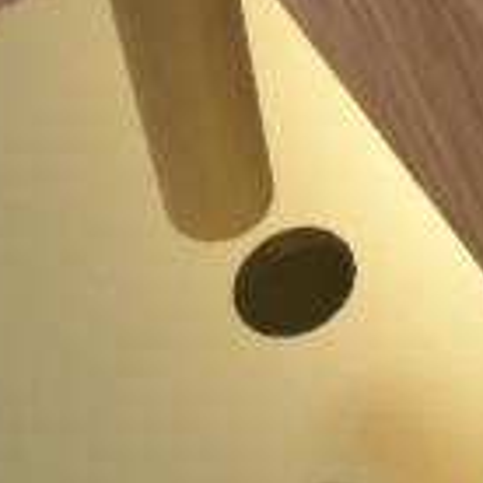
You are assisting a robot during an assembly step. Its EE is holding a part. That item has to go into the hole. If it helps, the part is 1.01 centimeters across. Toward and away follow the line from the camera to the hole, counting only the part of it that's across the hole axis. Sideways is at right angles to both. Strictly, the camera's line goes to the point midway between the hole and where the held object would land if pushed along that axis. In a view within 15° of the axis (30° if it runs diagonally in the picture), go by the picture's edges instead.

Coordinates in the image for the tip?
[219, 195]

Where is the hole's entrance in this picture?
[294, 281]

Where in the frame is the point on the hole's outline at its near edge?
[324, 324]

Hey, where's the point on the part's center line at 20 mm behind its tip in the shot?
[195, 88]

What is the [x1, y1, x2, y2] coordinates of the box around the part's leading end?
[163, 149, 274, 242]

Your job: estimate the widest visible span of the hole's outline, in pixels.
131

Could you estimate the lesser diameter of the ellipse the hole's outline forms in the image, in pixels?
103

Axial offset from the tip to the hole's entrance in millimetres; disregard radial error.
29.3 mm

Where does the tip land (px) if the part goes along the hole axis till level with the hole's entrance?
[307, 323]

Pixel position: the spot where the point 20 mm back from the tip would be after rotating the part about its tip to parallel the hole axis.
[147, 89]

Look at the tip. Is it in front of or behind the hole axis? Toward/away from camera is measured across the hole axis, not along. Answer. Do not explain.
in front

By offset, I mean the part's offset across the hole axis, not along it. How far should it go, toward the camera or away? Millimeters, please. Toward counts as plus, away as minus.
-5.4 mm

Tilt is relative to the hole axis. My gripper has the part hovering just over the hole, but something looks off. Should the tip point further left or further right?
Further right.

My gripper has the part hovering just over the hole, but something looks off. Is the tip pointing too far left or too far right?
Too far left.
